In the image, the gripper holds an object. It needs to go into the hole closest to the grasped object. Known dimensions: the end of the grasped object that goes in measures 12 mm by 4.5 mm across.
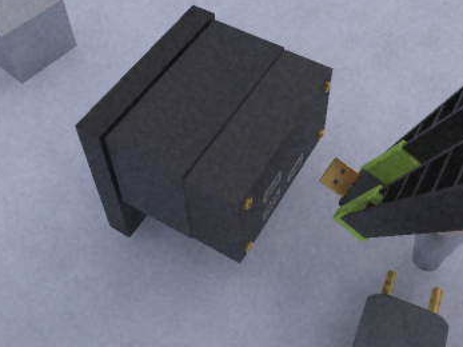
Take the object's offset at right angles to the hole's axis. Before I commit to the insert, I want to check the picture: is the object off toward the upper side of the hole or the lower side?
It's off toward the upper side in the picture.

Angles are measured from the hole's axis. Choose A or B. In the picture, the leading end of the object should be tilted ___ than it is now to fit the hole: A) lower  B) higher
A

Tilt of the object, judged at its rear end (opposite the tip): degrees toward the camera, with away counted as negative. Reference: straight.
-16.5°
